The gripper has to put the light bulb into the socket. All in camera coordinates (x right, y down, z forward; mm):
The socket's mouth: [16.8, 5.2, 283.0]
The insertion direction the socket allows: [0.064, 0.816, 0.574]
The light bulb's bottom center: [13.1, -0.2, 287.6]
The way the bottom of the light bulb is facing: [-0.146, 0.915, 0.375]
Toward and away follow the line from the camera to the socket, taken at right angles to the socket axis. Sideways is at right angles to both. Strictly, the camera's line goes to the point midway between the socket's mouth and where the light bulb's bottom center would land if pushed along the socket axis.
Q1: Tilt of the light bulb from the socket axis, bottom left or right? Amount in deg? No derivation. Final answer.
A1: Left, 11.7°
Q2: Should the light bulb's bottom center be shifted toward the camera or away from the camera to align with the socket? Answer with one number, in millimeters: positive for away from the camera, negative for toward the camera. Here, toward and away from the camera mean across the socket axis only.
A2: -7
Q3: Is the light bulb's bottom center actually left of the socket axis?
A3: Yes
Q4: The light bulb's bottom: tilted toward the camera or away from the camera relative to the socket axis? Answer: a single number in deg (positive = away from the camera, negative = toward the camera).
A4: -13.2
